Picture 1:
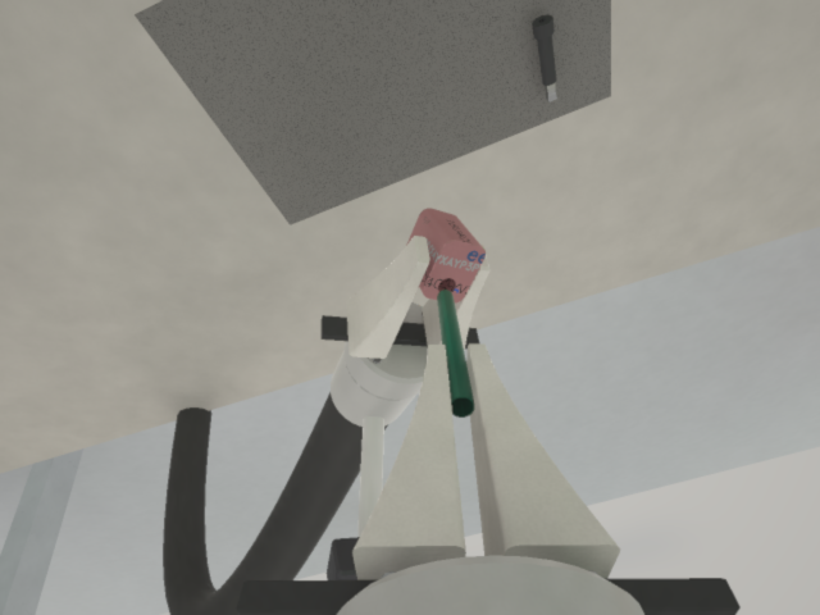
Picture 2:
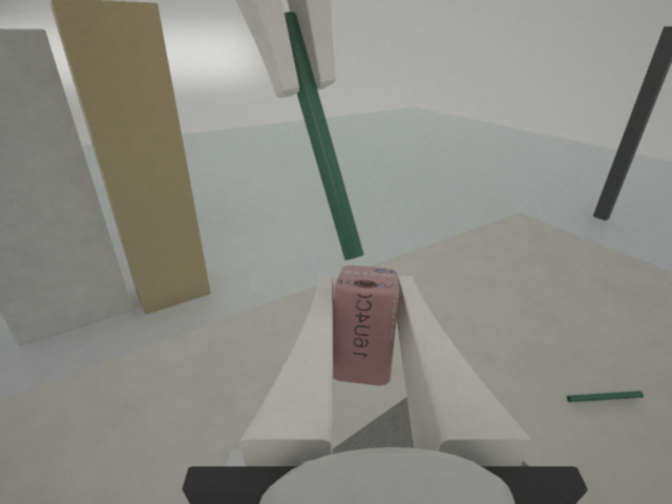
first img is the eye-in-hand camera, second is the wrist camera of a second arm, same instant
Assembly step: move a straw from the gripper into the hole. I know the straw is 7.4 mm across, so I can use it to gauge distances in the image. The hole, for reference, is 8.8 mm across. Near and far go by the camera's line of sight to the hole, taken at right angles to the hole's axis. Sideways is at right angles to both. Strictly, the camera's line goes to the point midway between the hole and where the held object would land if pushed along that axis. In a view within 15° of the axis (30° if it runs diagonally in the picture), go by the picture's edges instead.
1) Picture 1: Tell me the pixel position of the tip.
(445, 297)

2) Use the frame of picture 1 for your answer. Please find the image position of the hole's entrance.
(447, 286)

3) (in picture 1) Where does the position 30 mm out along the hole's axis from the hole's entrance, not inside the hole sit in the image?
(470, 324)

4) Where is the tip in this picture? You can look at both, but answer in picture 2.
(354, 257)

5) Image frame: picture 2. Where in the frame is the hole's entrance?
(365, 284)

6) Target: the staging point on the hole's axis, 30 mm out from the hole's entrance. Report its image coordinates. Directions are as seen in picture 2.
(371, 202)

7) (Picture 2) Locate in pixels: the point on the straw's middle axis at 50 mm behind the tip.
(314, 118)

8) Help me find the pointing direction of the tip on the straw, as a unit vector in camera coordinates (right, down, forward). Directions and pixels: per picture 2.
[0.28, 0.95, 0.11]

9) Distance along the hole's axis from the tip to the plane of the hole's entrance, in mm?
10 mm

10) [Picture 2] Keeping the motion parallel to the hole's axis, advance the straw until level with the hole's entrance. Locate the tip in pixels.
(352, 283)

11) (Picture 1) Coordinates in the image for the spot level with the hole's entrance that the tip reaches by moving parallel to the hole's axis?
(438, 285)

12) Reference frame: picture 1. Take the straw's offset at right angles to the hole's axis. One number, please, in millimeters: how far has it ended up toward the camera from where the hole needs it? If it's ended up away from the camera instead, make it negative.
+3 mm

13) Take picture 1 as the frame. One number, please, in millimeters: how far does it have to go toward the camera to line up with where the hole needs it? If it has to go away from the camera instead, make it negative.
-3 mm

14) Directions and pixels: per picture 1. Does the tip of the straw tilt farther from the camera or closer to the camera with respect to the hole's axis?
Farther

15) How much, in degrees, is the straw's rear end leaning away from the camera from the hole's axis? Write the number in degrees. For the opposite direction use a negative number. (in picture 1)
-19

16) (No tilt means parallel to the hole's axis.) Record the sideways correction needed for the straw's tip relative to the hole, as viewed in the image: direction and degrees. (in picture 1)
Left, 8°

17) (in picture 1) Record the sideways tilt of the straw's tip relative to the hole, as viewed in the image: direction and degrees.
Right, 8°
